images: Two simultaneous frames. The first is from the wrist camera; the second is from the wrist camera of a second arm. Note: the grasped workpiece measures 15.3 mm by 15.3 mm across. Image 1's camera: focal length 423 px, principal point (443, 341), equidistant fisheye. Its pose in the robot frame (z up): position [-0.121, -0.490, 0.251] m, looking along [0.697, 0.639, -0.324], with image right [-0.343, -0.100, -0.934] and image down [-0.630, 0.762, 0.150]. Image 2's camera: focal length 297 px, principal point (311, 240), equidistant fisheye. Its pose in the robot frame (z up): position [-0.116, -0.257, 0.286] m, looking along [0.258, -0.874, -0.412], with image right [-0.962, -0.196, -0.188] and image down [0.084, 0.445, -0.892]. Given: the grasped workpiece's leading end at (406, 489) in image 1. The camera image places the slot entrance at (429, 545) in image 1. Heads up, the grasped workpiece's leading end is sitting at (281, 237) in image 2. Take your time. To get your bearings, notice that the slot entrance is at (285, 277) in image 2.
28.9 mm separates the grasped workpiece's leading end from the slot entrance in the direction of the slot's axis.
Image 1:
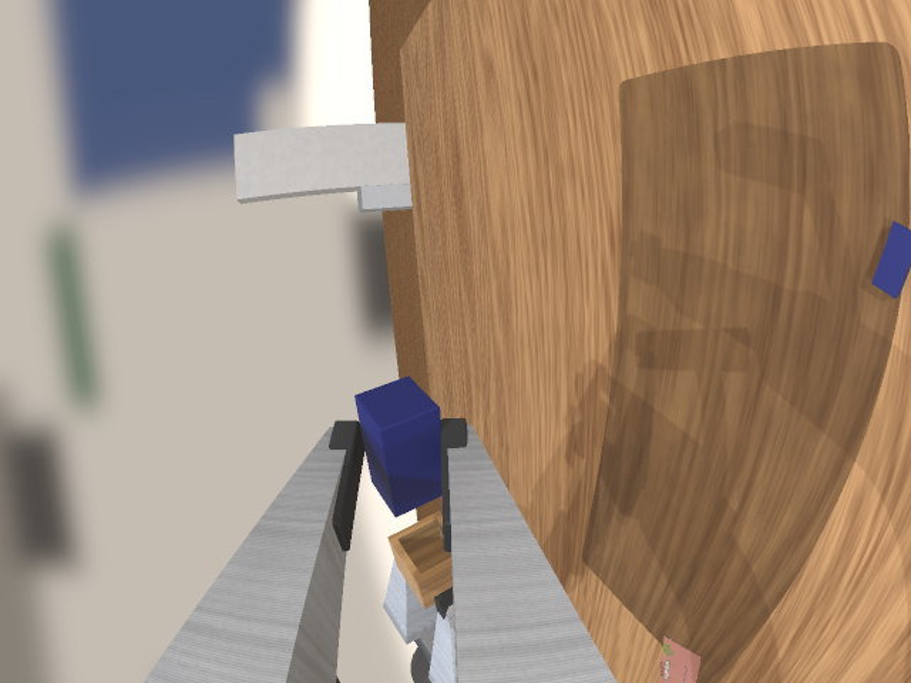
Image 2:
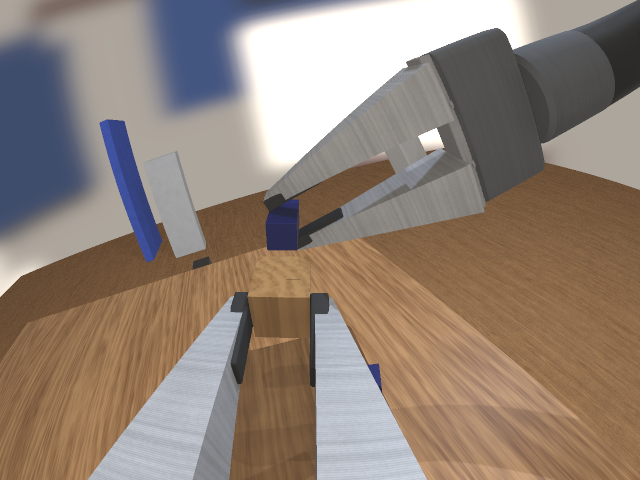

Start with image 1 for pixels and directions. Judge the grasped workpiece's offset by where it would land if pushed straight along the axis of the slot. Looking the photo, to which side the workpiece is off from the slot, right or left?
Left
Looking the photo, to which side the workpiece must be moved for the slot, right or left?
Right
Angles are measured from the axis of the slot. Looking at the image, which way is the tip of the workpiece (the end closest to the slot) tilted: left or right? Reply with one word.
left
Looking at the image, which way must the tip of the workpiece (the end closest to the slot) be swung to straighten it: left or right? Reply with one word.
right
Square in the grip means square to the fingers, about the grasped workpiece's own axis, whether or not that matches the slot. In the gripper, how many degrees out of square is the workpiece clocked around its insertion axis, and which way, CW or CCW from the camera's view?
31° CCW
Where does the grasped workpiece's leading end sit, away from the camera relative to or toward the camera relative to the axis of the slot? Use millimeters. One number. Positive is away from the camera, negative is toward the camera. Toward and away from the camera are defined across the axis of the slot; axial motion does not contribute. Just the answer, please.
2.9
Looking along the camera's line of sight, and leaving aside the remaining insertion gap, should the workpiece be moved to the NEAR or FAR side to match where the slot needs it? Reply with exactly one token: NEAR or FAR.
NEAR
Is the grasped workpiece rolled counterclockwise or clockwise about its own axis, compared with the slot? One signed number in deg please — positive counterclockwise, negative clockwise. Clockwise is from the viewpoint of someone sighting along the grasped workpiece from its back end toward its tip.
0
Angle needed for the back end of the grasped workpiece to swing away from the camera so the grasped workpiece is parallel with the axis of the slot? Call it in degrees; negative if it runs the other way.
-1
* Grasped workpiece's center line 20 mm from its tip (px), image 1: (400, 440)
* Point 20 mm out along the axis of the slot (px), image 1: (423, 512)
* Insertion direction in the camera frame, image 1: [0.06, 0.84, 0.54]
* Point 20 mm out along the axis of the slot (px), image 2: (288, 251)
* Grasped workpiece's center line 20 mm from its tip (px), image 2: (284, 220)
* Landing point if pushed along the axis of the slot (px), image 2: (275, 273)
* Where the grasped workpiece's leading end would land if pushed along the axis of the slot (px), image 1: (417, 539)
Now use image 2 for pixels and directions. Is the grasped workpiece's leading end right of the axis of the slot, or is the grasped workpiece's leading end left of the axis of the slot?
Left
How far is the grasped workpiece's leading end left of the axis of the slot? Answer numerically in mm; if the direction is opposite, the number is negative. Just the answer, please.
4.3
